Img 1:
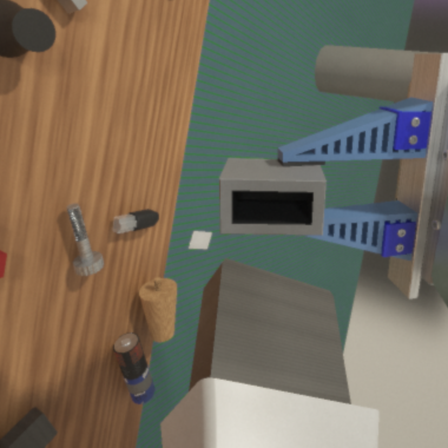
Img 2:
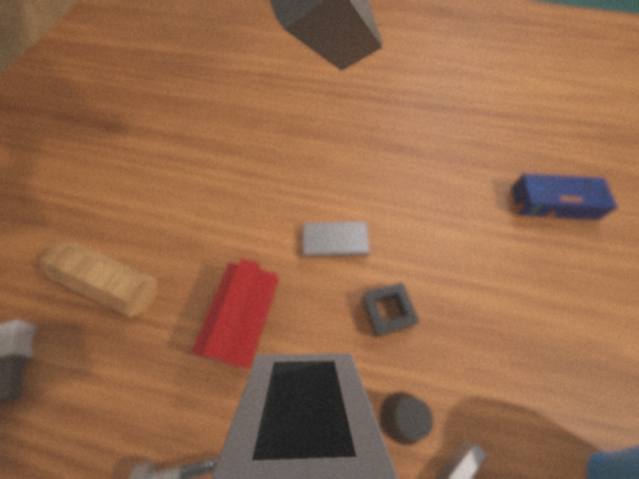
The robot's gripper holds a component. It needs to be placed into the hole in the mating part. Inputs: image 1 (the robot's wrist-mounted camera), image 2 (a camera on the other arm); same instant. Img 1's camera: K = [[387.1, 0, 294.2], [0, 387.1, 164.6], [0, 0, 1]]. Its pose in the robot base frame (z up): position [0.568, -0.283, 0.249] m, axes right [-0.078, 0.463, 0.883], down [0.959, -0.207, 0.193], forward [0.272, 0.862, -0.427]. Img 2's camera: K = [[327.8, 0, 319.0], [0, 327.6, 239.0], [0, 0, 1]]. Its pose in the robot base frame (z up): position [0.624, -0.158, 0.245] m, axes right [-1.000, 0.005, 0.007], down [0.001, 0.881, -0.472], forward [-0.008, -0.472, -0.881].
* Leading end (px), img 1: (270, 287)
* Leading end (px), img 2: (341, 40)
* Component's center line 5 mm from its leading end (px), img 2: (331, 11)
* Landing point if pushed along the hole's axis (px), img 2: (341, 395)
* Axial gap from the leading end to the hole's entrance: 63.1 mm

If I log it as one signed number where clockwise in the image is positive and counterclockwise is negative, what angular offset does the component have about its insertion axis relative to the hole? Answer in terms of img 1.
27°

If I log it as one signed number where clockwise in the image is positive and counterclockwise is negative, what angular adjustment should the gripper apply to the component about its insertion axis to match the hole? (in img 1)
-27°
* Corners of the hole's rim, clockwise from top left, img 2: (273, 361), (334, 360), (356, 457), (251, 460)
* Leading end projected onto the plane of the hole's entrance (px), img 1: (272, 191)
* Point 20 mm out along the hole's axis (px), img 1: (272, 230)
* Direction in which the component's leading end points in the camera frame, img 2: [0.36, 0.93, 0.09]

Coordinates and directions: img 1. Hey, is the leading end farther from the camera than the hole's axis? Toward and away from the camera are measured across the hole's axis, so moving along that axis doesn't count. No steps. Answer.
No

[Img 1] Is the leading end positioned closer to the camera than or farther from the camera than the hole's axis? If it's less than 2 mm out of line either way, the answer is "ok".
Closer

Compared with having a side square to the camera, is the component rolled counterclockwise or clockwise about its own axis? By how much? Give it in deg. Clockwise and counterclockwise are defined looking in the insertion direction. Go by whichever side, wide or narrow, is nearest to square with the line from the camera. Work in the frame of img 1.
Clockwise, 29 deg
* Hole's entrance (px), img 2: (304, 396)
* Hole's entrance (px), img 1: (272, 207)
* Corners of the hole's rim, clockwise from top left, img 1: (231, 190), (313, 192), (312, 224), (231, 223)
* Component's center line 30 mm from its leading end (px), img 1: (272, 441)

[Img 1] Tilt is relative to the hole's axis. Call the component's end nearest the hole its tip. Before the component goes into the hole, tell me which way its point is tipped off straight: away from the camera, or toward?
Toward

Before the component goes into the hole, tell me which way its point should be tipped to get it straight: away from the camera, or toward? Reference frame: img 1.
Away
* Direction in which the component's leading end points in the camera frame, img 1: [-0.06, -0.60, 0.80]

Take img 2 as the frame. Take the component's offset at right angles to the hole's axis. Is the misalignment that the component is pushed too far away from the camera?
Yes
